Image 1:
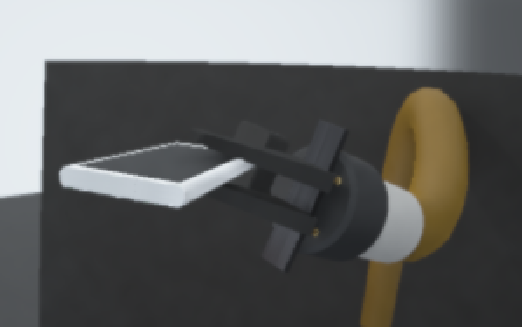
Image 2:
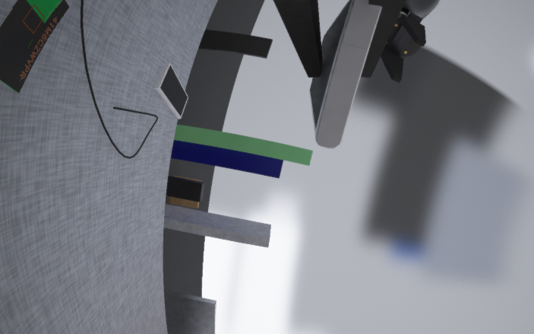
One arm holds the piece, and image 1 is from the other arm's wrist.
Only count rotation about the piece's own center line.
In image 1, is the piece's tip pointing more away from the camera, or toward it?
toward

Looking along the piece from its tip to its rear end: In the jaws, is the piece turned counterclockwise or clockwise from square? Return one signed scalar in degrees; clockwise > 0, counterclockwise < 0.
-15

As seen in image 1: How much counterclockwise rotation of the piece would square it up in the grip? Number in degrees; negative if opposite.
-15

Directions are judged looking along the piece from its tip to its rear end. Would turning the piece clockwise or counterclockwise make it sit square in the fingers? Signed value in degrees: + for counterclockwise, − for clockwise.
-15

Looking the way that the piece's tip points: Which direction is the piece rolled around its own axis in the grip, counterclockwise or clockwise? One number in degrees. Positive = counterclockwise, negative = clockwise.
-15
